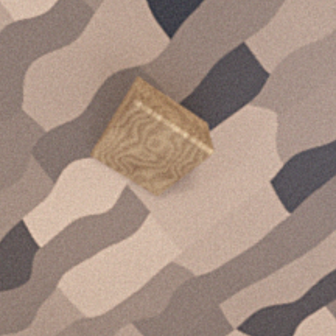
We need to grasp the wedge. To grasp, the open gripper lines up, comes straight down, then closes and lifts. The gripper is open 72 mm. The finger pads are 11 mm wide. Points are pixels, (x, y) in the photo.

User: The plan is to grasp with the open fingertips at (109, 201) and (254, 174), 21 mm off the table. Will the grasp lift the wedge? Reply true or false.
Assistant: false
